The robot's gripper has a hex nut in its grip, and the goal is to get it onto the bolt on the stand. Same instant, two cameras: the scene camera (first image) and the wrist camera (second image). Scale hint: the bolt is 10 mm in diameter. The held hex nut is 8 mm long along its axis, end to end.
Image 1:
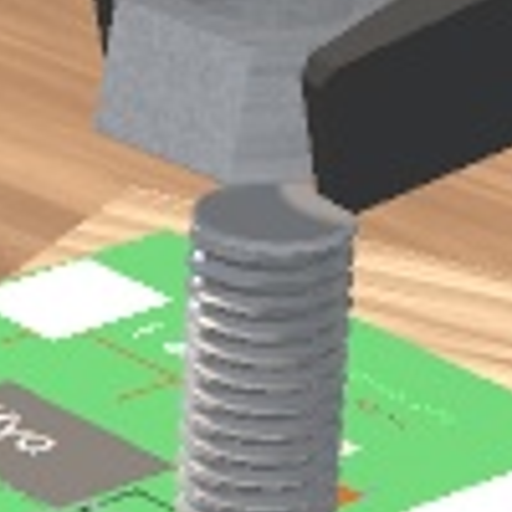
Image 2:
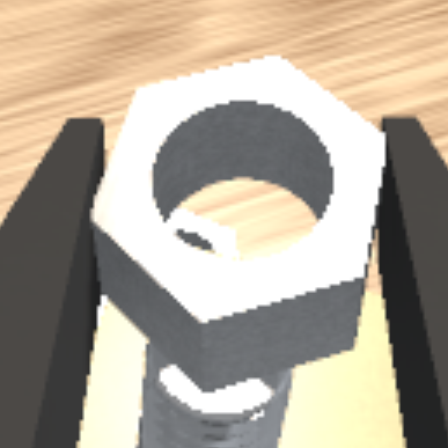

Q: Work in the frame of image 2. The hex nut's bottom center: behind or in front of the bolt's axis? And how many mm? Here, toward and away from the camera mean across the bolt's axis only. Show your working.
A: Image 2: bottom at (242,253), bolt at (221,344)
Image 1: bottom at (235,125), bolt at (273,211)
Let g be the gap along the axis, d the offset away from image 2's camera, and s the offset to the right in image 2
s ≈ 0.5 mm
In image 2 it looks 5.4 mm out along the axis: 0.53 g + 0.85 d = 5.4
In image 1 it looks 4.9 mm out along the axis: 0.92 g - 0.22 d + 0.32 s = 4.9
Solving: g = 5.8 mm, d = 2.7 mm
Answer: 2.7 mm behind
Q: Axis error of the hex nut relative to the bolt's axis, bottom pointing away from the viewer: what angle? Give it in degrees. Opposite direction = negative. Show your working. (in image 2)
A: Bottom at (242,253)
10 mm back along its center line: (242,160)
If it were straight, that would be at (258,150)
The difference has a component of 12.3 px toward the viewer
At about 13.7 px/mm, that's 12.3 / 13.7 = 0.9 mm
Its back end leans asin(0.9 / 10) = 5° that way, so its bottom points away from the viewer
Answer: +5
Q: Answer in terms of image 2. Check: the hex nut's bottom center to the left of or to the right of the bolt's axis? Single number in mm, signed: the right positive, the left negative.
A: +0.5
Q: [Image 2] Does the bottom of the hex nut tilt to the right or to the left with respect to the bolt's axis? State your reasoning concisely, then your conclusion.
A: Bottom at (242,253)
10 mm back along its center line: (242,160)
If it were straight, that would be at (258,150)
The difference has a component of 13.8 px to the left
At about 16.99 px/mm, that's 13.8 / 16.99 = 0.8 mm
Its back end leans asin(0.8 / 10) = 5° that way, so its bottom points to the right
Answer: right
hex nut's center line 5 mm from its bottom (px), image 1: (250,45)
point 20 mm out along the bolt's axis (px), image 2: (252,137)
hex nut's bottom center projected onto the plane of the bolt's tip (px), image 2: (234,307)
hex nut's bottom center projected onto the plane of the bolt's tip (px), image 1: (230,217)
